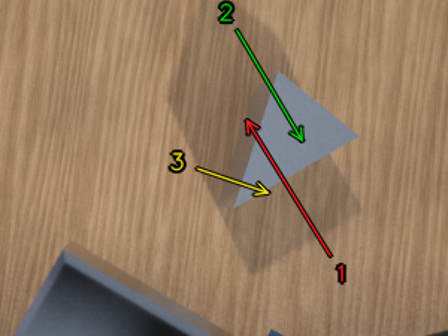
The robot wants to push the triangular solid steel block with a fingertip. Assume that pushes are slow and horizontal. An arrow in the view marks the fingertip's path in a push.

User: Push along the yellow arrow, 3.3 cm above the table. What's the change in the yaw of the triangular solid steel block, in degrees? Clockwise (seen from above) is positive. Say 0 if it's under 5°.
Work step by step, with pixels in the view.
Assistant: The push goes from [197, 168] to [267, 192].
In the view, it goes mostly right.
The center of mass is at [276, 142]. Projected to the push's height, it's at [286, 139].
The push's line passes below the center of mass.
Pushing right, below the center of mass, turns it counterclockwise.
Answer: -30
